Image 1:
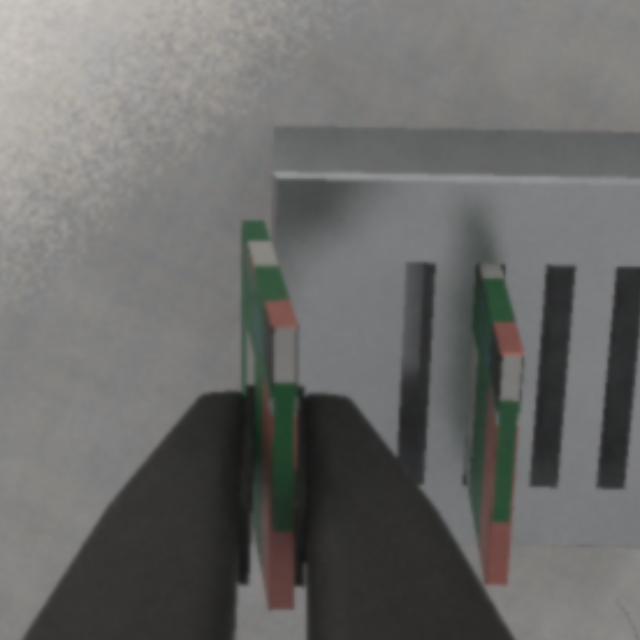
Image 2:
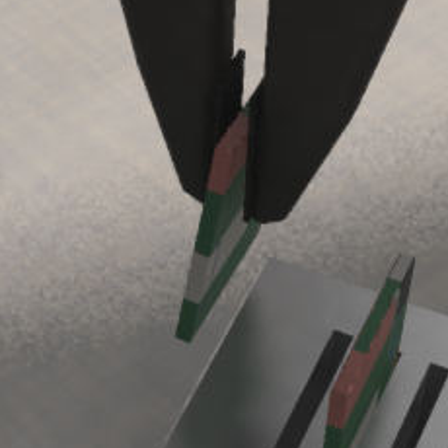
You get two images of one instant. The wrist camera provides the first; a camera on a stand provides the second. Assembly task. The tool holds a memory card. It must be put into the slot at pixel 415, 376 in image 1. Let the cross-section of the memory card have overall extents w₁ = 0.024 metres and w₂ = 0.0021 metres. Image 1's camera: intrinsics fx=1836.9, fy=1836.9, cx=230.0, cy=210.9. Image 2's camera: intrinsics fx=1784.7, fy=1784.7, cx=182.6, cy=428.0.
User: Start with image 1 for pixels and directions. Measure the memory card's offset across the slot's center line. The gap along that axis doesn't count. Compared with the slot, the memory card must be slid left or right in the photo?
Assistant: Right
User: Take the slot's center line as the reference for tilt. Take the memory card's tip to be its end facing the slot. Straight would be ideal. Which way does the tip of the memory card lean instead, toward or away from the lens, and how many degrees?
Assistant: Away from the lens, 7°
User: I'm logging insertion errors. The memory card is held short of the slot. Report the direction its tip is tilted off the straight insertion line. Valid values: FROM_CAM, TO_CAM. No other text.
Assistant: FROM_CAM
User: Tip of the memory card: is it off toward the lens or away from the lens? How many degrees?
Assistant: Away from the lens, 7°
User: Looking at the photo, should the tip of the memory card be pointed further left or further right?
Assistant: It should be pointed further right.
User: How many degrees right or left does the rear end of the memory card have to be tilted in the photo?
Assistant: 6° left.
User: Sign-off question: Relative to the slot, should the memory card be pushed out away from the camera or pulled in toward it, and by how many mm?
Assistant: Out away from the camera, 8 mm
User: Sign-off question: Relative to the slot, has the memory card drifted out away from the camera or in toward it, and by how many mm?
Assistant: In toward the camera, 8 mm
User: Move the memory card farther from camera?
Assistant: Yes
